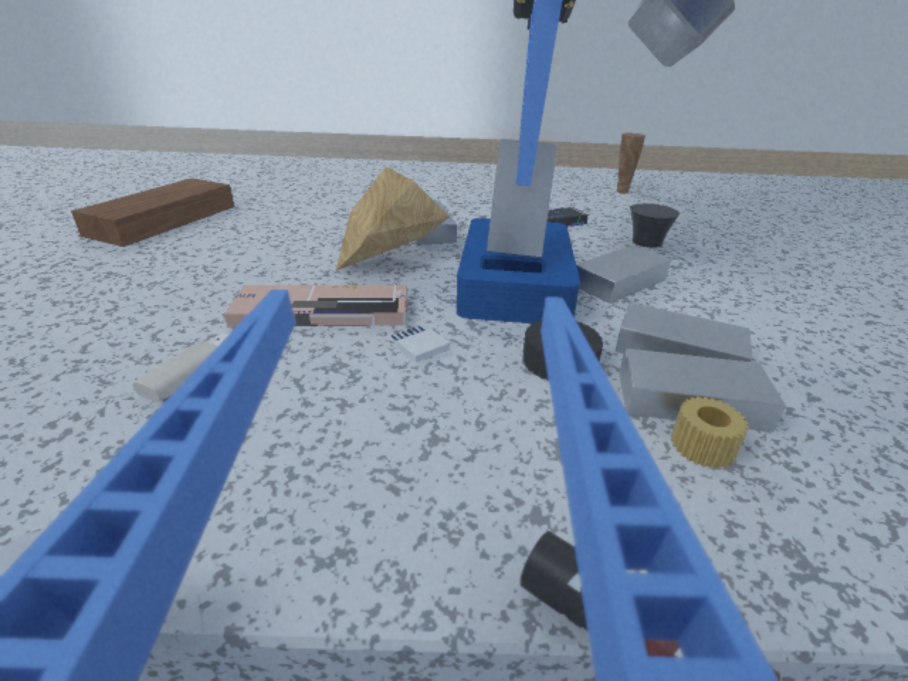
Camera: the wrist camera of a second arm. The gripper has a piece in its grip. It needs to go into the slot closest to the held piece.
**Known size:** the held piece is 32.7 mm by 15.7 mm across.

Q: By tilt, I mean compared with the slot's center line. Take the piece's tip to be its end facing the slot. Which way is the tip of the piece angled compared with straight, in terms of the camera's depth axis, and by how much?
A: Toward the camera, 17.8°

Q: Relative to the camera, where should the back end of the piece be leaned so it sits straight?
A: Toward the camera

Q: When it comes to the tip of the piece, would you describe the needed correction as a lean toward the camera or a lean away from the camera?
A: Away

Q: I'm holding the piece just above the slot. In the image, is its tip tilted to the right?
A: No

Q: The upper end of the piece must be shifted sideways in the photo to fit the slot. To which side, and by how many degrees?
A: Left, 2.2°
